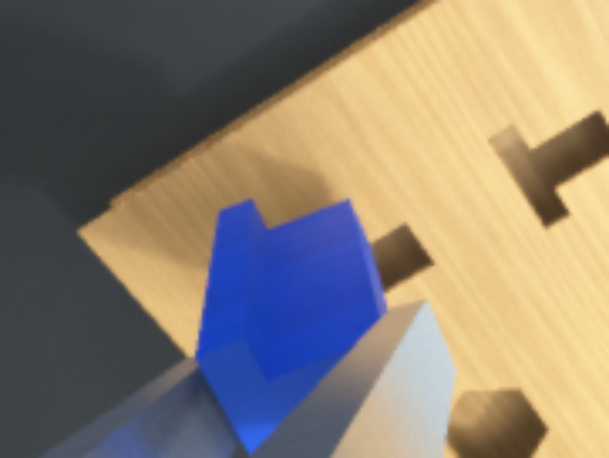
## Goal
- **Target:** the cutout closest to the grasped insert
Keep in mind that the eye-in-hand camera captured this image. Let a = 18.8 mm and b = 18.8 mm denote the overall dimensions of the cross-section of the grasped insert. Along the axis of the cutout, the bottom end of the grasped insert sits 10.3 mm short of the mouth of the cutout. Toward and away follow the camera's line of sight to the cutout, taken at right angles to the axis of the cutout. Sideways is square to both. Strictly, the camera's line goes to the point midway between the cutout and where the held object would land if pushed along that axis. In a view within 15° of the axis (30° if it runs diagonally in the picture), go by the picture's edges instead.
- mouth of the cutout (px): (373, 271)
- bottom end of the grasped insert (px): (303, 243)
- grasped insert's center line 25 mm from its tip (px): (308, 298)
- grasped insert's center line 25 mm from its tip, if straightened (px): (272, 306)
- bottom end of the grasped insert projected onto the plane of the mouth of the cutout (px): (314, 222)
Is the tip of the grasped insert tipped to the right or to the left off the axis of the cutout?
left
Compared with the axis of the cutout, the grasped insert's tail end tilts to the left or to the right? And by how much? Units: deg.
right, 9 deg
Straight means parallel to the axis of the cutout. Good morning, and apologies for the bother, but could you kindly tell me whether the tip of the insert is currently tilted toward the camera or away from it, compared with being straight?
Away
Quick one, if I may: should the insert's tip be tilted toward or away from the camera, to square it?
Toward
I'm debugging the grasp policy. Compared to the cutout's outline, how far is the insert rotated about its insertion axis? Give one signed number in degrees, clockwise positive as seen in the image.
13°
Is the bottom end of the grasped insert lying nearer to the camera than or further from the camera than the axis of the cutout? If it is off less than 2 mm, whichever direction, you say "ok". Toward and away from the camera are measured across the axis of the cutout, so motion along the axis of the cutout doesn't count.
nearer
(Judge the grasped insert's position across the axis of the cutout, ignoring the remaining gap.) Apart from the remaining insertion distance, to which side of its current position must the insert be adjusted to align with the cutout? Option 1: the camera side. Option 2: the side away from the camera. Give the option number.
2
